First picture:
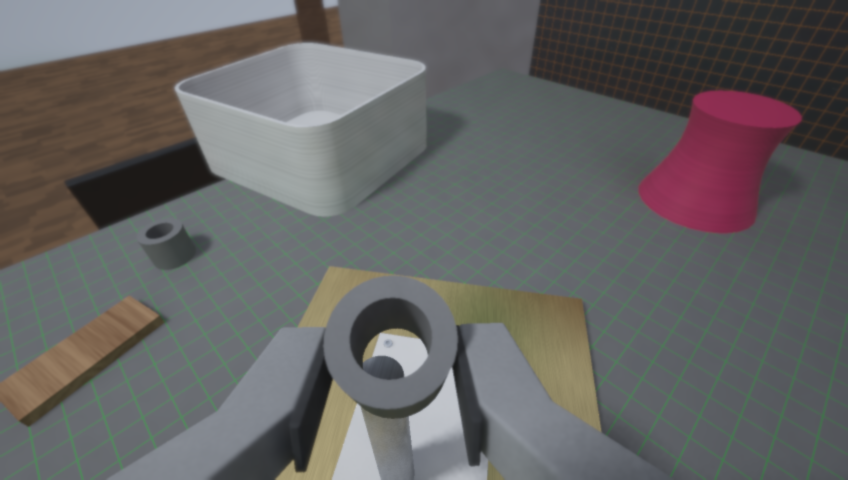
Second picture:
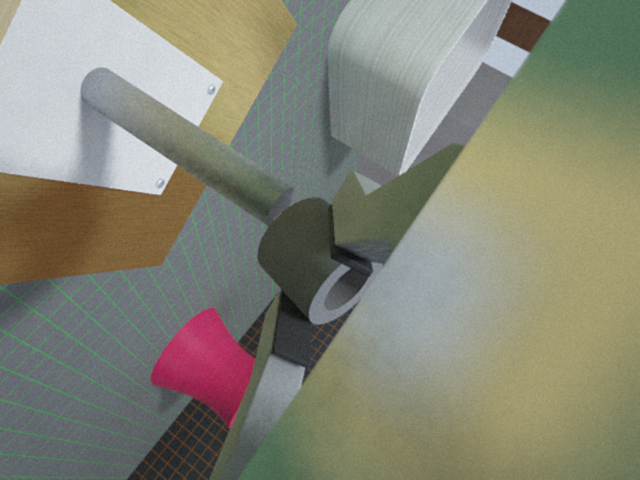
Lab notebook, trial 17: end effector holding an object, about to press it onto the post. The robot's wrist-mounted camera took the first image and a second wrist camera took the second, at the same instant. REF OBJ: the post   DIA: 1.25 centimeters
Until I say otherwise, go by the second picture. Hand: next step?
Tilt the object's tail end 9° up in the image and 18° away from the camera, pivoting on its leading end. Shift the object 4.2 mm up in the image and 1.8 mm towards the camera. Then push it straight on.
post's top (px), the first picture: (379, 377)
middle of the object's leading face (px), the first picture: (395, 360)
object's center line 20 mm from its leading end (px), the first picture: (391, 338)
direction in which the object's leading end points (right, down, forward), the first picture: [-0.03, 0.49, 0.87]
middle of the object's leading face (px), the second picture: (295, 235)
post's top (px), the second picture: (280, 207)
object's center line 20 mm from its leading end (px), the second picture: (343, 282)
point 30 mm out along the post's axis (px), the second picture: (373, 268)
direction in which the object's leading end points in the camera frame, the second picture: [-0.64, -0.60, 0.48]
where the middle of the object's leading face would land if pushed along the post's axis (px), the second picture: (273, 220)
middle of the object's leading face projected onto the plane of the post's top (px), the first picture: (397, 376)
